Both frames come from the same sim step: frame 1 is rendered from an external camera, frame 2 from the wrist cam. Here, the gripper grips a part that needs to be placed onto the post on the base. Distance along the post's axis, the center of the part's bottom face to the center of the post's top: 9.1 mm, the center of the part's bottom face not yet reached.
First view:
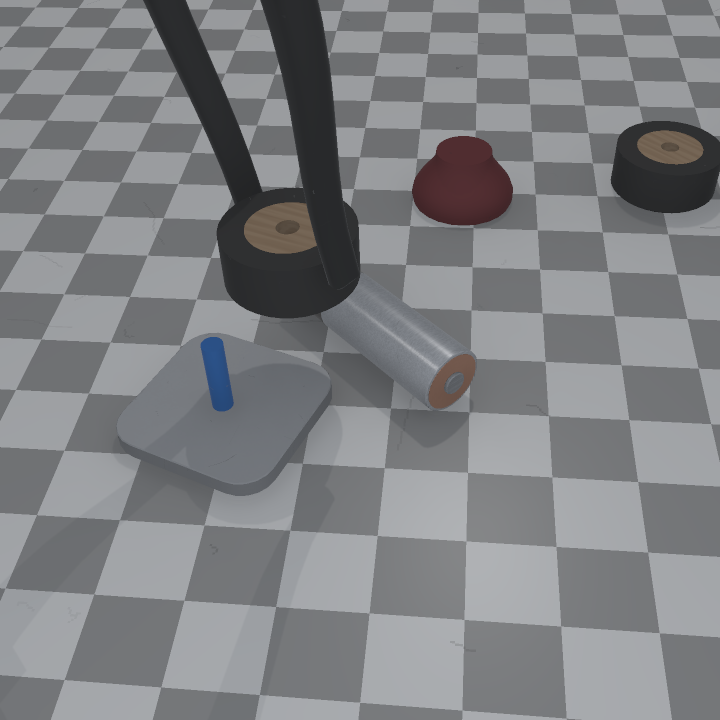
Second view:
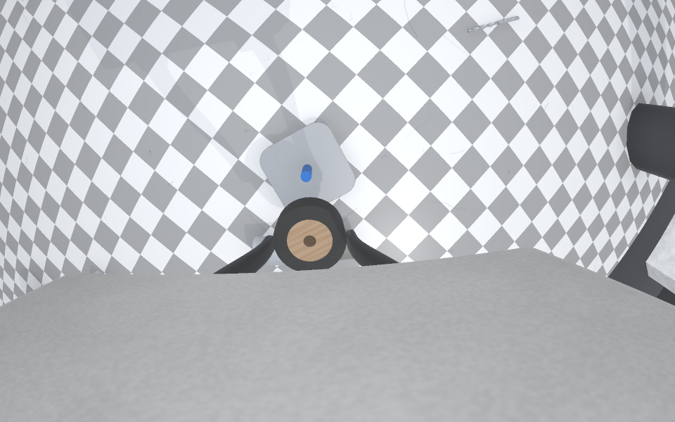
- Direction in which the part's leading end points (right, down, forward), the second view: [-0.07, -0.32, 0.95]

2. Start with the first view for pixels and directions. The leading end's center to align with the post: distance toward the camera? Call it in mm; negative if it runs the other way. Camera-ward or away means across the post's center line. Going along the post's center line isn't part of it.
14

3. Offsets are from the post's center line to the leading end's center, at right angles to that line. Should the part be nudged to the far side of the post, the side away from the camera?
No

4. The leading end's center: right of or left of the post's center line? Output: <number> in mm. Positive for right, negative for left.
25

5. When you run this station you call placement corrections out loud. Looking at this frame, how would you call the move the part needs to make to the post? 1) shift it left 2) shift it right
1
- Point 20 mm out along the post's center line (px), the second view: (304,184)
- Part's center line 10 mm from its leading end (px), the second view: (309,236)
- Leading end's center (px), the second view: (310,229)
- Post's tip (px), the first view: (211,344)
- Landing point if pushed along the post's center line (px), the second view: (310,223)
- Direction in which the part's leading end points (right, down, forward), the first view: [0.03, 0.73, 0.69]
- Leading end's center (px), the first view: (292,275)
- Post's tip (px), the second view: (306,176)
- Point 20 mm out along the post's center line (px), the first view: (201,289)

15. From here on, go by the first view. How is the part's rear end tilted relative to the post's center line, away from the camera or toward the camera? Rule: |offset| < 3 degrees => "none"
none

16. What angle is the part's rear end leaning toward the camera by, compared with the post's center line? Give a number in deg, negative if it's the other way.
0.0
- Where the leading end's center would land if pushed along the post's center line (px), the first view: (295,300)
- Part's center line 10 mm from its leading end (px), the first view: (289,247)
